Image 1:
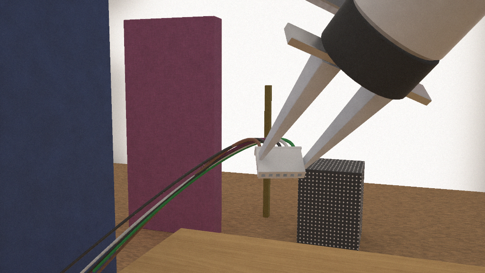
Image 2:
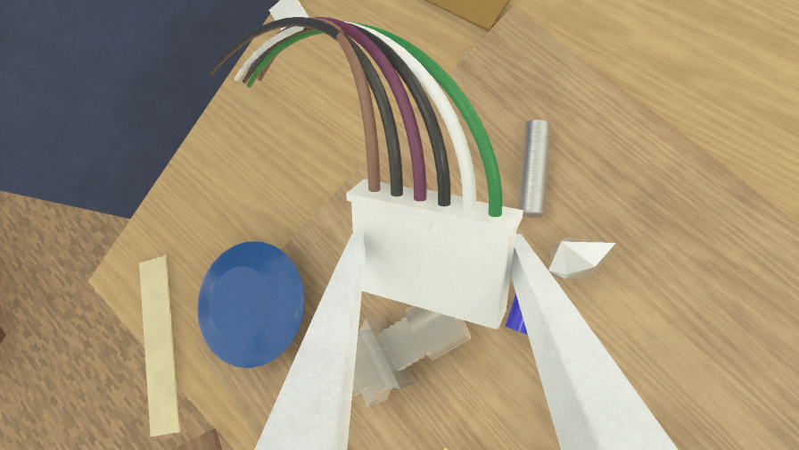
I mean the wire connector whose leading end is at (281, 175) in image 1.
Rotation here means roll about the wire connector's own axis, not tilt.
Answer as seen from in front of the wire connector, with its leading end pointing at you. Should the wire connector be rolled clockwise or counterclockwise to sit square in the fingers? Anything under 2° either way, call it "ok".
Clockwise

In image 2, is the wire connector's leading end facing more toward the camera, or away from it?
Away

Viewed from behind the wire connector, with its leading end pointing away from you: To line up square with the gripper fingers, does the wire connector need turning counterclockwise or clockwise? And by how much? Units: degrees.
25° counterclockwise
